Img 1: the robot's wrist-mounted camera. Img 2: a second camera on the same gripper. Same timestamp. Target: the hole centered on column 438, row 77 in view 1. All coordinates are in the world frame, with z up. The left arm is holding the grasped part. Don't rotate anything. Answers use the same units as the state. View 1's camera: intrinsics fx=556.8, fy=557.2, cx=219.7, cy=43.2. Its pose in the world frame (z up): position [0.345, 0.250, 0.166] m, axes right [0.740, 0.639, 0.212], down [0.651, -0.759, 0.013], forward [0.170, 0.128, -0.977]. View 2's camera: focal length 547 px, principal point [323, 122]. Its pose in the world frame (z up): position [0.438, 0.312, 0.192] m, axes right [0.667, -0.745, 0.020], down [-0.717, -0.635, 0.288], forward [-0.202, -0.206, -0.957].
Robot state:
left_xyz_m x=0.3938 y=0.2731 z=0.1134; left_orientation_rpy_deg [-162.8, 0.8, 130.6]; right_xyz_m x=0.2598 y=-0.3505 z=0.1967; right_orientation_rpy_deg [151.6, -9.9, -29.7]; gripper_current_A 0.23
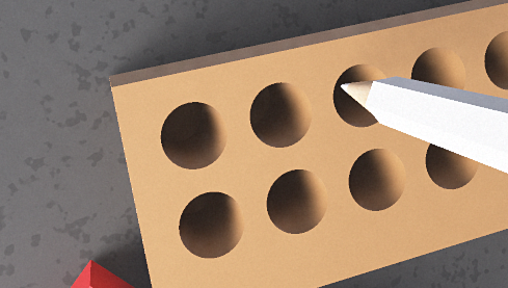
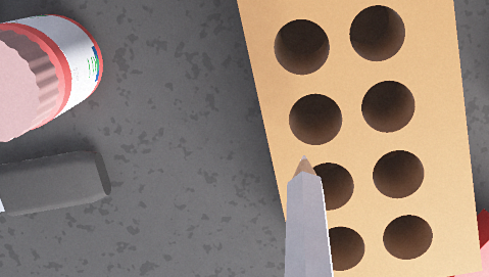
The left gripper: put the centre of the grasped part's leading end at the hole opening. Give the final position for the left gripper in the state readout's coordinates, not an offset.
x=0.4160 y=0.2936 z=0.1057
